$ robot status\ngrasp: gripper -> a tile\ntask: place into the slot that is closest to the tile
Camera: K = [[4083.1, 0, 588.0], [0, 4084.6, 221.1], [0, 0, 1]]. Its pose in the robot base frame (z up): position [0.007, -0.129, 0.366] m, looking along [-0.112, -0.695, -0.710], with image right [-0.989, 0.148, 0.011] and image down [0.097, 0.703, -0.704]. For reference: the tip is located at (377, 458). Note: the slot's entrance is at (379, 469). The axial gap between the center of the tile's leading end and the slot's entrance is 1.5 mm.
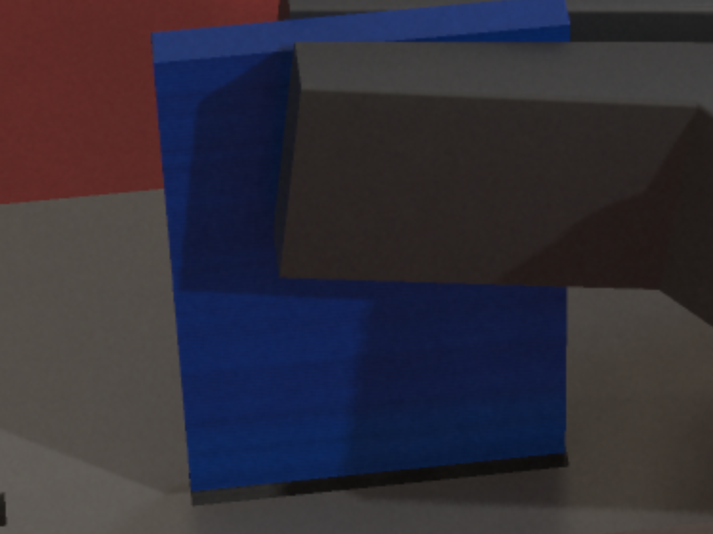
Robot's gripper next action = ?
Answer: It's lined up and straight, so guide it straight in.
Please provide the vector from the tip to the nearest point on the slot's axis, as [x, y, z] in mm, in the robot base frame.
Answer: [-0.2, 0.0, 0.0]
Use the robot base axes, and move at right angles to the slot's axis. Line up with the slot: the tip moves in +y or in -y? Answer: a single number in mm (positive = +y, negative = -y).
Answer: 0.0
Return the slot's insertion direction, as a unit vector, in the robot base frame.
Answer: [0.00, 0.00, -1.00]
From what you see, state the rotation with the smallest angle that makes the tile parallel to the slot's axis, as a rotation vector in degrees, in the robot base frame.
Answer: [0, 0, 0]
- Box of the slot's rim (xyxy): [188, 434, 569, 506]
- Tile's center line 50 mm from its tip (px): (360, 34)
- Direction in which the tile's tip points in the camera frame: [-0.01, 0.70, 0.71]
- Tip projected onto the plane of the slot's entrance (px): (377, 469)
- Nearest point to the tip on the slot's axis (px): (378, 458)
